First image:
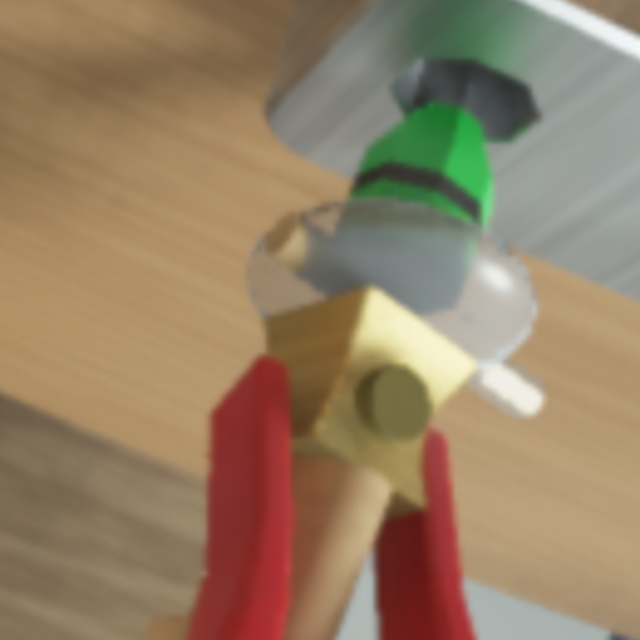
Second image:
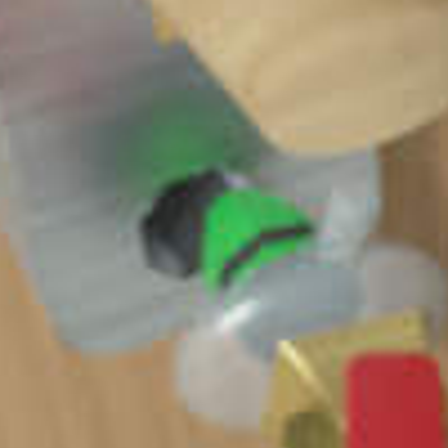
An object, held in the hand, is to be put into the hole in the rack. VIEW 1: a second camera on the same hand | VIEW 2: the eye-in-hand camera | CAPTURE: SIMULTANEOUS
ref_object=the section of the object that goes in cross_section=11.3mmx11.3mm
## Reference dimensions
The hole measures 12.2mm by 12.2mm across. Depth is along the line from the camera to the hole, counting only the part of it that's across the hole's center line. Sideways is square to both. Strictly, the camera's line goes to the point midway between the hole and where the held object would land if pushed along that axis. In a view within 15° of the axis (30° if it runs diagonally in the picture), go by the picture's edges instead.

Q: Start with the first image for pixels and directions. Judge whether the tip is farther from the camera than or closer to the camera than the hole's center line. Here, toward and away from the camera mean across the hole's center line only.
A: Farther

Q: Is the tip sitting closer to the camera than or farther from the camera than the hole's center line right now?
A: Farther

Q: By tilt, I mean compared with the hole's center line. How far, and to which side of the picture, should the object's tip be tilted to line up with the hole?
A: 6° to the left

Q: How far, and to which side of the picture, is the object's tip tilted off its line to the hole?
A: 6° to the right

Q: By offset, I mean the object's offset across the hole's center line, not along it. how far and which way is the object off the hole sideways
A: 1.0 mm left

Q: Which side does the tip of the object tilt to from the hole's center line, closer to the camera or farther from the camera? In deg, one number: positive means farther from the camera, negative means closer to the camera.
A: 3
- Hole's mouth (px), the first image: [465, 102]
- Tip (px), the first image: [448, 124]
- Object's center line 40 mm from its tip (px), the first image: [299, 524]
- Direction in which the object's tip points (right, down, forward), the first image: [0.34, -0.75, 0.56]
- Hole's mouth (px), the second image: [200, 224]
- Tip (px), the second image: [233, 212]
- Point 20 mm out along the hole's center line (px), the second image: [286, 345]
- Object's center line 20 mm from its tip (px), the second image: [324, 349]
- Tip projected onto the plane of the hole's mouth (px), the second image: [231, 209]
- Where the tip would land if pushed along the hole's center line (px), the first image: [449, 120]
